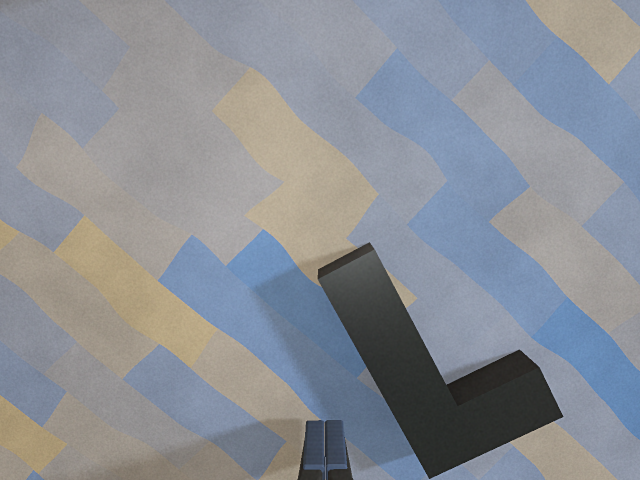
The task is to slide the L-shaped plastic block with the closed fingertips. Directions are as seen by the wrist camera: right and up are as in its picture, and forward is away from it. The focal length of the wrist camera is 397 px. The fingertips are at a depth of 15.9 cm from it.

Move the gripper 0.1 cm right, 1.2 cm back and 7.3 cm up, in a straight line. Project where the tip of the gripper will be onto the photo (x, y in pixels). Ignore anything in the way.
(327, 264)

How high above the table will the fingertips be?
0.9 cm

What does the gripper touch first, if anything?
The L-shaped plastic block
